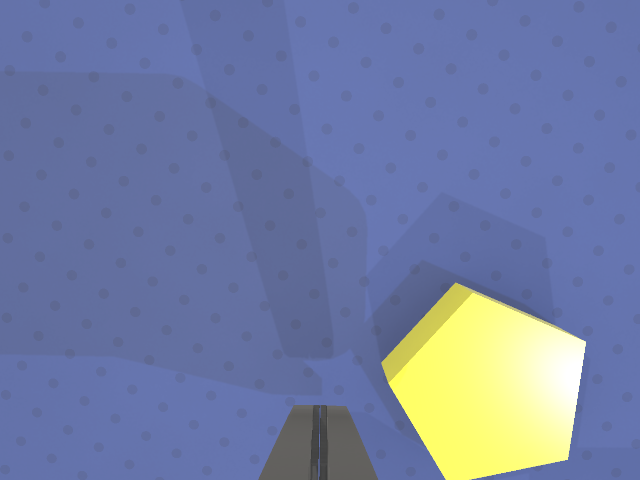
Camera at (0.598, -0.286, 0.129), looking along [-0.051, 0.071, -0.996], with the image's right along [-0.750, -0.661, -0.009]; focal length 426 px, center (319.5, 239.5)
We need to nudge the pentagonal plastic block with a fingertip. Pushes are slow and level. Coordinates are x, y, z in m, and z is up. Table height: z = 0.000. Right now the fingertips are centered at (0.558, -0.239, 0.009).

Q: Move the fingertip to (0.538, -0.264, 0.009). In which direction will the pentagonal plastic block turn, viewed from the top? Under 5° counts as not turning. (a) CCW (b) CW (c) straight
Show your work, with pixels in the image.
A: The push goes from (320, 412) to (426, 395).
In the image, it goes mostly right.
The center of mass is at (482, 381).
The push's line passes through the center of mass.
Pushing right, through the center of mass, slides it with almost no turn.
Answer: c
